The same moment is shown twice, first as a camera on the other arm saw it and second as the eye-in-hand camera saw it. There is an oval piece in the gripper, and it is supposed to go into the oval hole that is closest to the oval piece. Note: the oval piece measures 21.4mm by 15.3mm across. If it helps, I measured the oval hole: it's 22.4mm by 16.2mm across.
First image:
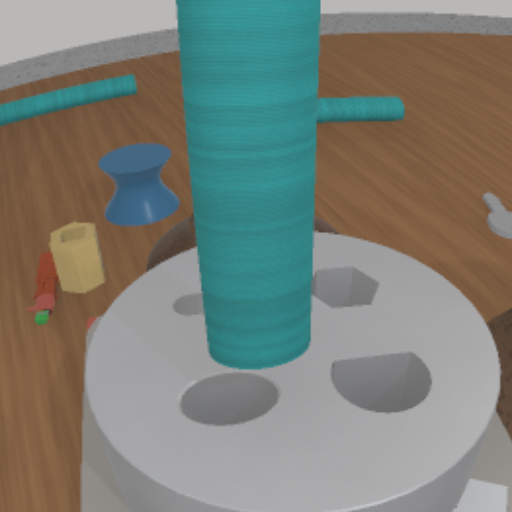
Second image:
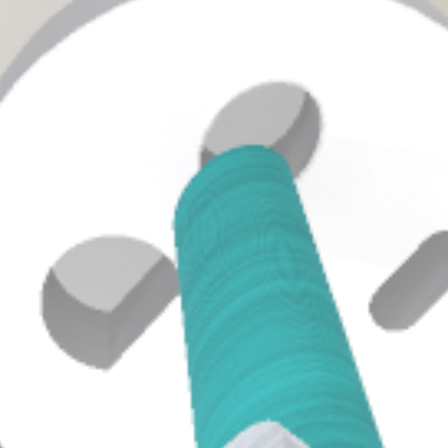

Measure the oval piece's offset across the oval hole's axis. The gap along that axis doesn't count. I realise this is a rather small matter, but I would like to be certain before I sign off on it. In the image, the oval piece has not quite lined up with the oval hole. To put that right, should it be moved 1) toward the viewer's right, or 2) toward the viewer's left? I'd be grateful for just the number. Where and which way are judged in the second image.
1
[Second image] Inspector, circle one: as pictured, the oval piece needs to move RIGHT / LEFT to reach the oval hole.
Right
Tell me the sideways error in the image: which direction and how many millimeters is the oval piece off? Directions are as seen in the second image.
Left, 6.2 mm
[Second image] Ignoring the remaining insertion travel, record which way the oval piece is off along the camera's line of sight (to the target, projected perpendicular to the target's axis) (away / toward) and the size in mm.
Away, 4.1 mm
